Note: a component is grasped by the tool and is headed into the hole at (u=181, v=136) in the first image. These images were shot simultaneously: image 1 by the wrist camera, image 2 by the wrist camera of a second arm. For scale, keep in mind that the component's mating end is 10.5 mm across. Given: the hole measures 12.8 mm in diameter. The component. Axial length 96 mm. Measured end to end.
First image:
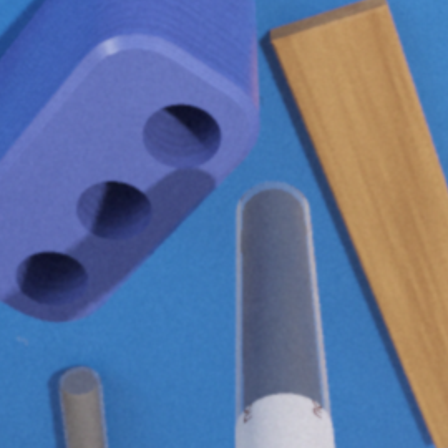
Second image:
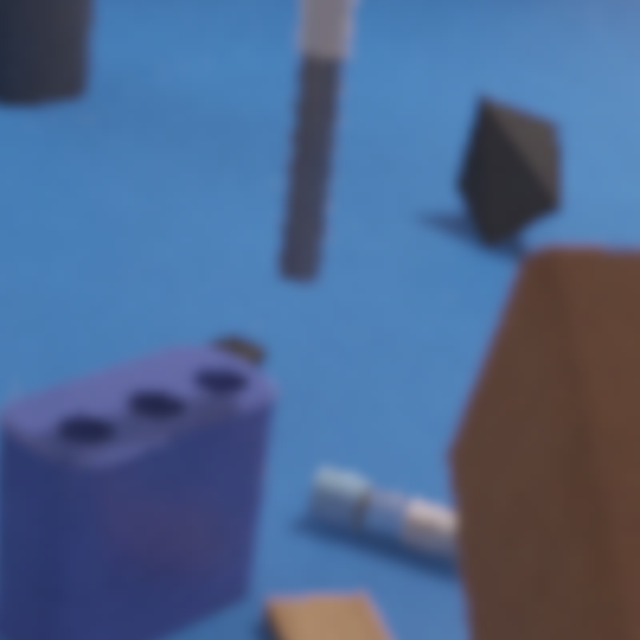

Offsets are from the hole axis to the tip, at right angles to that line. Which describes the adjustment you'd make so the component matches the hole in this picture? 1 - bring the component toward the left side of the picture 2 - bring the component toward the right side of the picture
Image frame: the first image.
1
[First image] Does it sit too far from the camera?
No.
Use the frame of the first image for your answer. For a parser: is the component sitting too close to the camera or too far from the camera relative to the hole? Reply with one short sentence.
It is too close to the camera.
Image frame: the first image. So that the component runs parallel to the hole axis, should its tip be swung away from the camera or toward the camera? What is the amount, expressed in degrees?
8° toward
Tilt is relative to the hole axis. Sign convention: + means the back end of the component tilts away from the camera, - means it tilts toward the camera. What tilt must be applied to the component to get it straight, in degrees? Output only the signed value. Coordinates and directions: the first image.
+8
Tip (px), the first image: (272, 209)
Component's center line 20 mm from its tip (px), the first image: (276, 288)
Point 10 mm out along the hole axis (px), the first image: (180, 174)
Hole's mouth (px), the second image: (220, 380)
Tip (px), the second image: (298, 278)
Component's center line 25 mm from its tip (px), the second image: (311, 162)
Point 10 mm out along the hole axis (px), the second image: (225, 338)
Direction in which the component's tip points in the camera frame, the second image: [-0.07, 0.95, 0.29]
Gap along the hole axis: 24.2 mm
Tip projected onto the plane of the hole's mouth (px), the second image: (285, 380)
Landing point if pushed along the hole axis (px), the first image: (268, 115)
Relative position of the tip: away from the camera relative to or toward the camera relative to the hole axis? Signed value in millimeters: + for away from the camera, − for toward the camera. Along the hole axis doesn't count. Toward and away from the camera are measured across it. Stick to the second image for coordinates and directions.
3.5
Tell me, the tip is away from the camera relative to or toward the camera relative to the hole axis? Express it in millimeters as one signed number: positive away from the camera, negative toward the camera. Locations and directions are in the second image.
3.5
